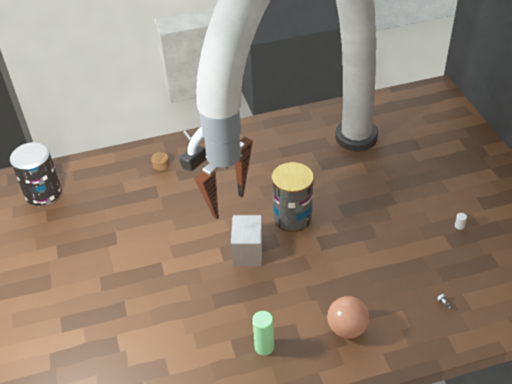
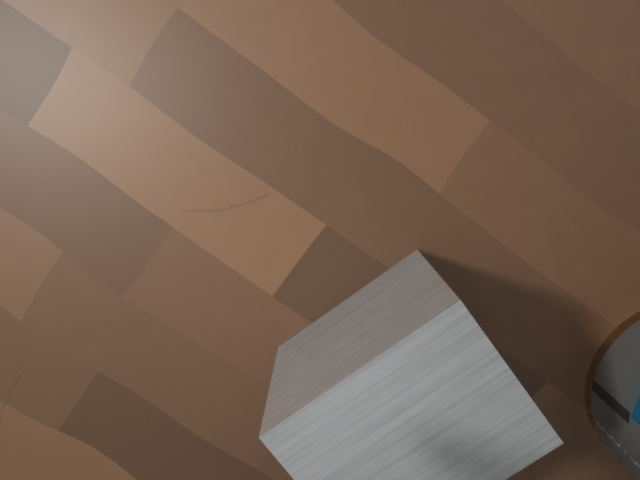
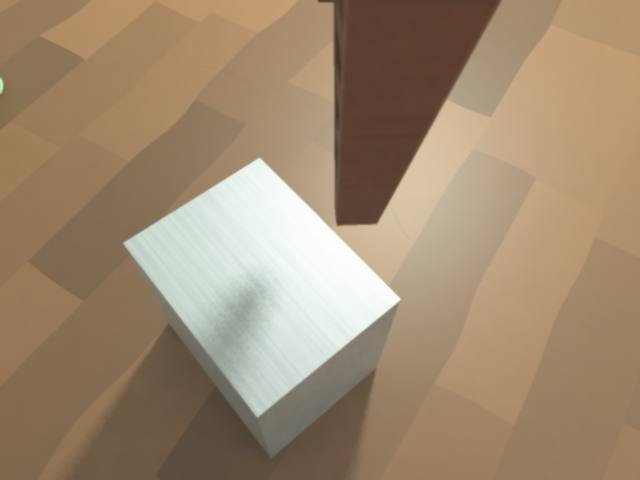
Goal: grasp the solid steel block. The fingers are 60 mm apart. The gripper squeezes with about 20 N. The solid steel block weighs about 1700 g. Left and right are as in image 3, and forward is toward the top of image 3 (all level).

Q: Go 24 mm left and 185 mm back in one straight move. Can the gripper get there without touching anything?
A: Yes
